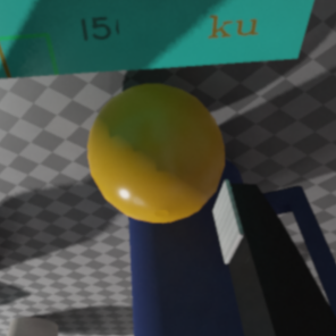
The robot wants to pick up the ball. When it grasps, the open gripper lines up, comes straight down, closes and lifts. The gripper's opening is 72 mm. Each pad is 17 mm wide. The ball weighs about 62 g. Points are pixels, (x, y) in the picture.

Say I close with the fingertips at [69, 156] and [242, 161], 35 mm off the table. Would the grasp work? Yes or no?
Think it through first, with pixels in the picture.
Way in: clear.
The fingers overlap it by 23 mm from their tips.
Width at the pads: 55 mm
Once gripped, the pads press on it about 10° from head-on.
Weight: about 62 g
Center of mass: [154, 150], 3 mm horizontally from the middle of where it's gripped
The pads can hold that.
Answer: Yes
